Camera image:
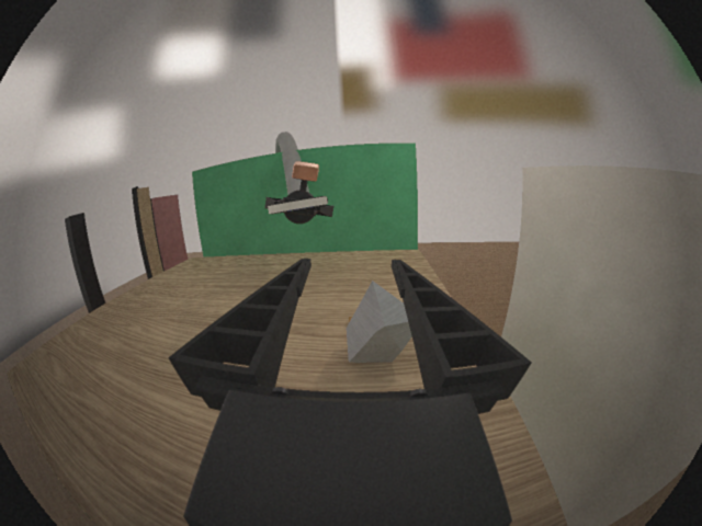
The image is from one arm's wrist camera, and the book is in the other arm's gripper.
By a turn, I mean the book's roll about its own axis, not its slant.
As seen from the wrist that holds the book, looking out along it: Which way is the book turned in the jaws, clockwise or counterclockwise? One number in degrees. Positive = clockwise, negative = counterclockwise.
17

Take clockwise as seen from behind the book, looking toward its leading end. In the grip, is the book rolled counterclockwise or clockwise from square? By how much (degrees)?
17 degrees clockwise
